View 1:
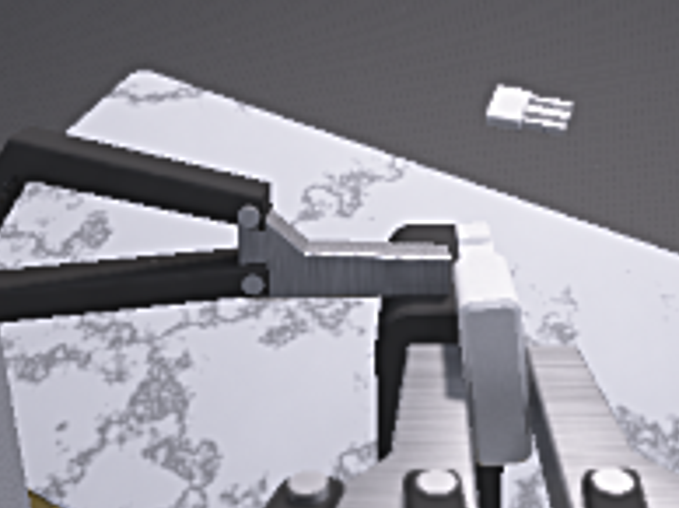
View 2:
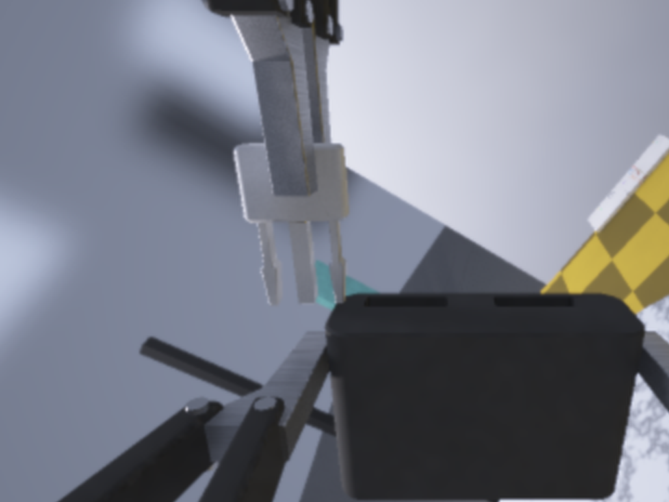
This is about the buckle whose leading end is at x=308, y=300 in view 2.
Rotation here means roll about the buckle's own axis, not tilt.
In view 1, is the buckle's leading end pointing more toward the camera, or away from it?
away

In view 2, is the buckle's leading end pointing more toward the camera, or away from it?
away

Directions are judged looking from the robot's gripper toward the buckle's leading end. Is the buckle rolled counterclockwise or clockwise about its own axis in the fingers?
counterclockwise
